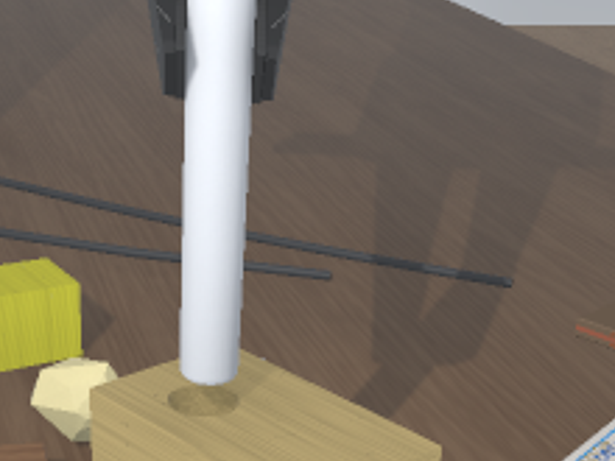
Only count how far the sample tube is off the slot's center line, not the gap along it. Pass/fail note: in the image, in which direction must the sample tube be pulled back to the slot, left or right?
Left
